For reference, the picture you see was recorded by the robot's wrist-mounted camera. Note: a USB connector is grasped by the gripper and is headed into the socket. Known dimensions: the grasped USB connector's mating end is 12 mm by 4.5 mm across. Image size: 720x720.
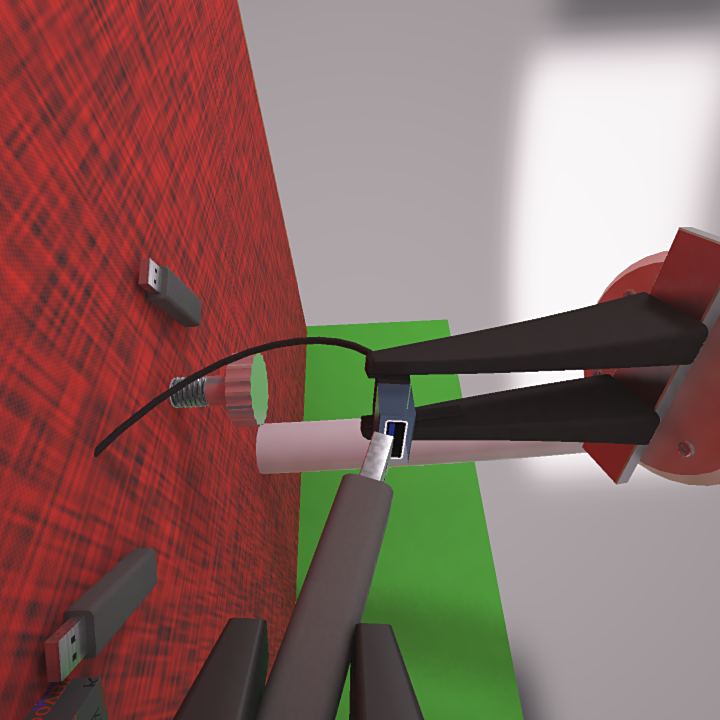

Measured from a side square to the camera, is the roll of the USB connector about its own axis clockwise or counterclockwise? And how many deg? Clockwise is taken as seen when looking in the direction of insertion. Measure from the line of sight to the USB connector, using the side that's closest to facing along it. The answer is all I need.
5 degrees counterclockwise
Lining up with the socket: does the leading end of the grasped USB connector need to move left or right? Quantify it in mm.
3.1 mm right
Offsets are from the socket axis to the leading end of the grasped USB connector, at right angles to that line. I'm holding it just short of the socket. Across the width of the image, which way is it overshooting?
To the left.
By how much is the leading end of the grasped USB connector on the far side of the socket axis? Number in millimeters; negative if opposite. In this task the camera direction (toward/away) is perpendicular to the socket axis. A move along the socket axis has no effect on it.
-9.4
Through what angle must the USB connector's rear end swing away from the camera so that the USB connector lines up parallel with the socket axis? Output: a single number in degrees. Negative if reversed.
-10
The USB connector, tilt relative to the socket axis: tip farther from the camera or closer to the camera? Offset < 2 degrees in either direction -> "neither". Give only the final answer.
closer
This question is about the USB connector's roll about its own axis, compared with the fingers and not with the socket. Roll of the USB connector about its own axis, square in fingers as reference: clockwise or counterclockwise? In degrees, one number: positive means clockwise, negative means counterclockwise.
-2
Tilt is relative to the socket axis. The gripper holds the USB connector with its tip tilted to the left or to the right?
The tip is tilted to the right.
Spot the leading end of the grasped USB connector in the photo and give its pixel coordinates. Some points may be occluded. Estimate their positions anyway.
[381, 449]
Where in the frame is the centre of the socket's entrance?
[394, 440]
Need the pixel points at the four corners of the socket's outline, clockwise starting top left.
[387, 421], [406, 422], [400, 457], [383, 456]
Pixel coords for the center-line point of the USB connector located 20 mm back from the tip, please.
[355, 534]
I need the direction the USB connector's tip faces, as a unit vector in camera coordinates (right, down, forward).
[0.29, -0.67, 0.69]
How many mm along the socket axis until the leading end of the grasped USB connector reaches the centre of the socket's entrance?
12.7 mm
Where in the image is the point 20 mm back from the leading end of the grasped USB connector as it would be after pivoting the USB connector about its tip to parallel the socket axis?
[386, 526]
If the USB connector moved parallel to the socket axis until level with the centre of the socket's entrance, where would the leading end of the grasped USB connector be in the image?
[379, 412]
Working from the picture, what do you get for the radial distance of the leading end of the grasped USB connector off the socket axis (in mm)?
9.9
